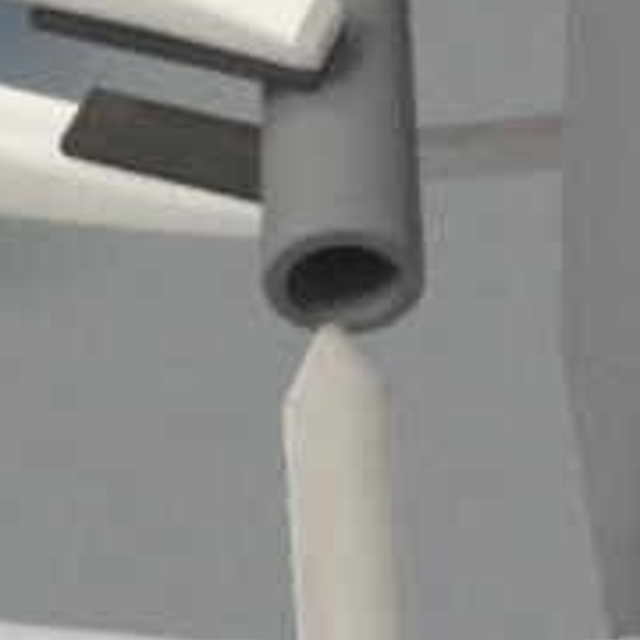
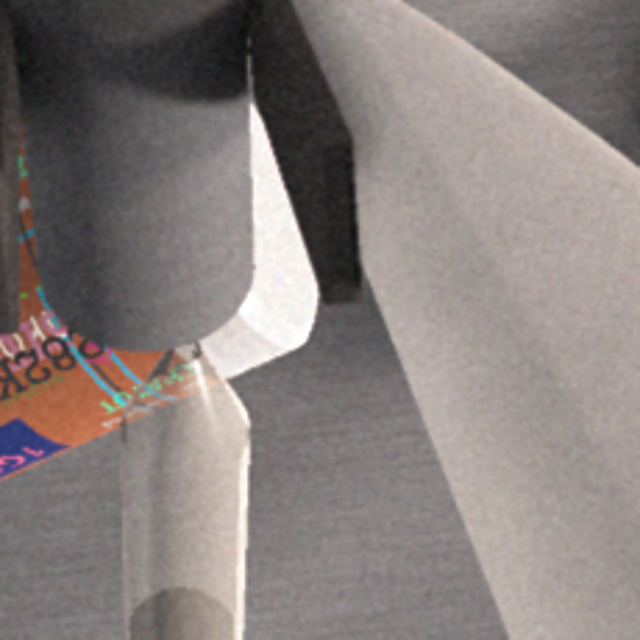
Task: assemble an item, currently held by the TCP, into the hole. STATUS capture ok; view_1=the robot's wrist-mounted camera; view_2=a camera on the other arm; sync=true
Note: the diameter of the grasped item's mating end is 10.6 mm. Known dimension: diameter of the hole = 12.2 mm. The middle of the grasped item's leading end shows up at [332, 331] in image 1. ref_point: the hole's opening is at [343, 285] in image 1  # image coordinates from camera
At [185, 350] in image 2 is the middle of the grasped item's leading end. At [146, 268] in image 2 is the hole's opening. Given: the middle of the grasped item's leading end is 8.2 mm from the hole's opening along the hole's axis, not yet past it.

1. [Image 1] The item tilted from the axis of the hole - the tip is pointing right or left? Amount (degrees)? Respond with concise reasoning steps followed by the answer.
Tip at [332, 331]
30 mm back along its center line: [353, 588]
If it were straight, that would be at [338, 582]
The difference has a component of 14.9 px right
At about 10.86 px/mm, that's 14.9 / 10.86 = 1.4 mm
Its tail end leans asin(1.4 / 30) = 3° that way, so its tip points left
Final answer: Left, 3°
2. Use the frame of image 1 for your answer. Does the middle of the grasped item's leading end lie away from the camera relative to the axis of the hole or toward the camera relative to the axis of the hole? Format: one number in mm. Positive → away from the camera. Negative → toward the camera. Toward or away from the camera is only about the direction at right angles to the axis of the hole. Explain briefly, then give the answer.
Image 1: tip at [332, 331], hole at [343, 285]
Image 2: tip at [185, 350], hole at [146, 268]
Let g be the gap along the axis, d the offset away from image 1's camera, and s the offset to the right in image 1
s ≈ -1.2 mm
In image 1 it looks 4.5 mm out along the axis: 0.75 g + 0.66 d = 4.5
In image 2 it looks 2.6 mm across the axis (right is positive): -1.0 d - 0.07 s = 2.6
Solving: g = 8.2 mm, d = -2.5 mm
Final answer: -2.5
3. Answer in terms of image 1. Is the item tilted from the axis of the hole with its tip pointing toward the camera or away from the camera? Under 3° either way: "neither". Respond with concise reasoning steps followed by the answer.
If it were straight, the item would be seen about 50° from end-on
It's seen about 52° from end-on
Its tail end leans 52 - 50 = 2° away from the camera, so its tip points toward the camera
Final answer: neither
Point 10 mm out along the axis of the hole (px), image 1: [345, 360]
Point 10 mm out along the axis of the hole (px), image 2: [153, 357]
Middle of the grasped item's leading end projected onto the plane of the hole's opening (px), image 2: [180, 276]
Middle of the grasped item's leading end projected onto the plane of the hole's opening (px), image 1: [331, 268]
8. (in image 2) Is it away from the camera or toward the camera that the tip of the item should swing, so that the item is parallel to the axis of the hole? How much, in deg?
Away, 2°
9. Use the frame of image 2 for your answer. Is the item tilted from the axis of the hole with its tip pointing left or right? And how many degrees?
Right, 2°
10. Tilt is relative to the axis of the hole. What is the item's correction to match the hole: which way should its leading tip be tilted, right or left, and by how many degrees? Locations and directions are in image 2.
Left, 2 degrees
